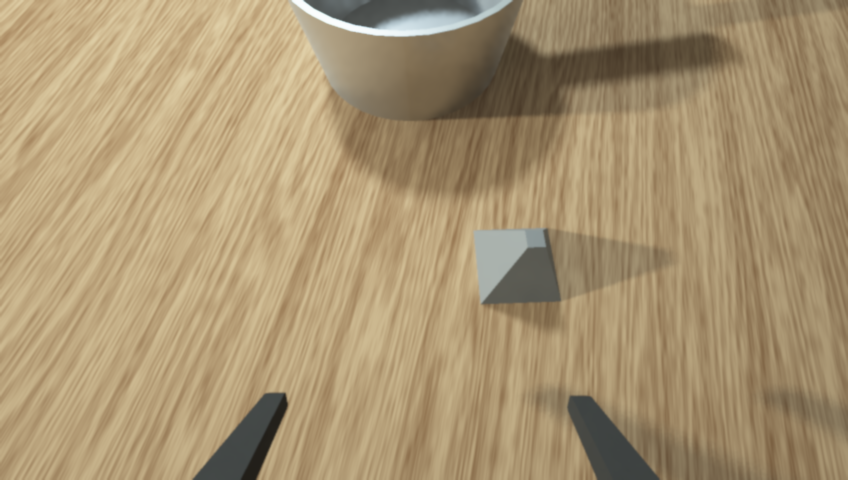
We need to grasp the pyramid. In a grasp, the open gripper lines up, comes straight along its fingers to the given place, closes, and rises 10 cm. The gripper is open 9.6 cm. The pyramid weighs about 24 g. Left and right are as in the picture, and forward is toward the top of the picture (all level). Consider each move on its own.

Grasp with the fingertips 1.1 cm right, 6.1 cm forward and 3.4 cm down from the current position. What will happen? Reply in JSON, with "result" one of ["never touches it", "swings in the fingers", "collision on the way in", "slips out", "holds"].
{"result": "collision on the way in"}

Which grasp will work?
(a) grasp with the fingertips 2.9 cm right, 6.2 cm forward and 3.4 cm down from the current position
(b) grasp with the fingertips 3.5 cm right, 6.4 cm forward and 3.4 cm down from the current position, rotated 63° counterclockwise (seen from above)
(a)

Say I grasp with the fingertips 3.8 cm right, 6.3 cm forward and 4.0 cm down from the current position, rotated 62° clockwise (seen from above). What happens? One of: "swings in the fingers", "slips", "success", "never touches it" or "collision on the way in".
slips

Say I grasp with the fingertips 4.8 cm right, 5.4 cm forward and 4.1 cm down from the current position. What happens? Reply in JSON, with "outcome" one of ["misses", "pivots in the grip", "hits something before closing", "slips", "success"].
{"outcome": "success"}

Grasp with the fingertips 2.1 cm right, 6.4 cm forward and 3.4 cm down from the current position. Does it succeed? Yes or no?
Yes

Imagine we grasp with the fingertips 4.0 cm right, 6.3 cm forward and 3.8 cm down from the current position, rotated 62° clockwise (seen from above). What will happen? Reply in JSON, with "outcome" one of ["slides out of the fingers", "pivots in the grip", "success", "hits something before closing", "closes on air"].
{"outcome": "slides out of the fingers"}

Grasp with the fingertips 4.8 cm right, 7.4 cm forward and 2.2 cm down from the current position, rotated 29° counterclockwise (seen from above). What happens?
It slips out of the fingers as they lift.

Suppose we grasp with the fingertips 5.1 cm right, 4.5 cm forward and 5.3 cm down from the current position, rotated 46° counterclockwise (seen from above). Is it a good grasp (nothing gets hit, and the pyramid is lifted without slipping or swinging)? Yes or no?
No
